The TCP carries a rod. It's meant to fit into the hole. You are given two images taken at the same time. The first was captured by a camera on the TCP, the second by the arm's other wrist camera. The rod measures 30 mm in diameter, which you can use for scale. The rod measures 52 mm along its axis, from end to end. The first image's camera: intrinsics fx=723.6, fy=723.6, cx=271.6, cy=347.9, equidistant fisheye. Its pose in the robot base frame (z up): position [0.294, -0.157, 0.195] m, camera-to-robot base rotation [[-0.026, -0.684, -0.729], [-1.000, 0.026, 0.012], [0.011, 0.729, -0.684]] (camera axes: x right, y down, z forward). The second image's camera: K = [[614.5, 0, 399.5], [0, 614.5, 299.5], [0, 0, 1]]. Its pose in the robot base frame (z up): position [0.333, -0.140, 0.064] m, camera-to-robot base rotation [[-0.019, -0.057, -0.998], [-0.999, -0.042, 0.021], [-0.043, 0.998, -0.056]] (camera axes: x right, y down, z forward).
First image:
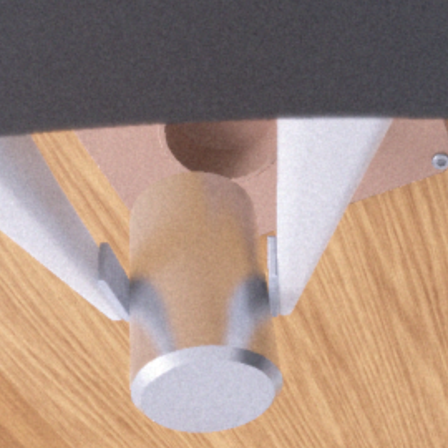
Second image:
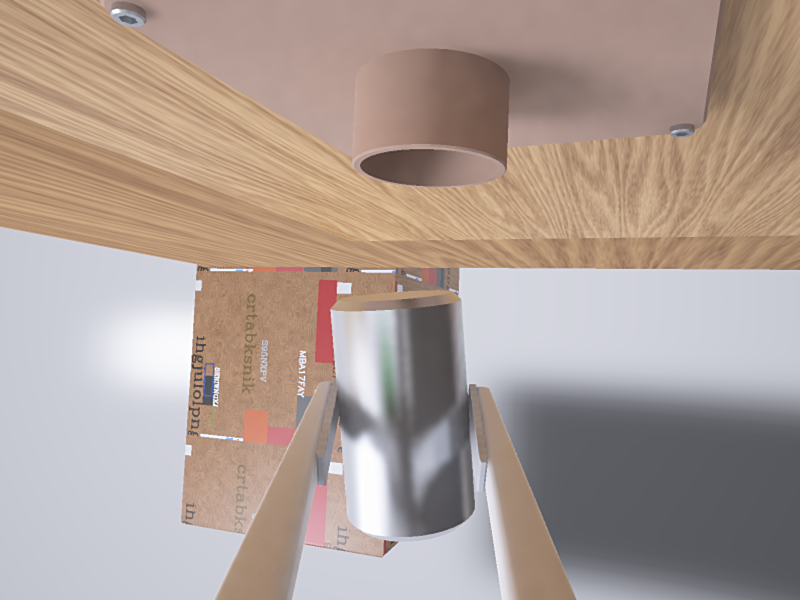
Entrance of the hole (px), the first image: [221, 132]
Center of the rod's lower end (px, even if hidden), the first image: [192, 214]
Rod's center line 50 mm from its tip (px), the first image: [207, 390]
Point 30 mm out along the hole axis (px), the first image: [216, 196]
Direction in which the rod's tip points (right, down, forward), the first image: [-0.13, -0.81, 0.58]
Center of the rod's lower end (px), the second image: [395, 295]
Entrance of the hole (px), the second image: [428, 169]
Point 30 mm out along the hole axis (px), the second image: [423, 305]
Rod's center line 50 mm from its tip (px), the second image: [411, 506]
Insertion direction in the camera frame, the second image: [0.04, -1.00, 0.06]
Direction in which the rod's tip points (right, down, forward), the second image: [-0.07, -0.99, -0.07]
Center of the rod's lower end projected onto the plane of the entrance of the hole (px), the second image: [400, 176]
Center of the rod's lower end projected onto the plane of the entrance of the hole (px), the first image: [200, 154]

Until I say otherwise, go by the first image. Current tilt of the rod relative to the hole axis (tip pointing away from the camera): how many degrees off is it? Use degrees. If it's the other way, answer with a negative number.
-6

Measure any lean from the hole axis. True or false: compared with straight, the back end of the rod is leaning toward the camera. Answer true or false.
false

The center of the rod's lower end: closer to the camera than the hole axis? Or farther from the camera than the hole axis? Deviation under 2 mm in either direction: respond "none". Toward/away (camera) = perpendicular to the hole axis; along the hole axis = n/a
Farther

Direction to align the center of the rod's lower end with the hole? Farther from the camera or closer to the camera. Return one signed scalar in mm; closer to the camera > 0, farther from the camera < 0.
7.7

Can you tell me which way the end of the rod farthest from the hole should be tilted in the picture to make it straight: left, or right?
Left

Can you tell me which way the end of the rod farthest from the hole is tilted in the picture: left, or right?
Right
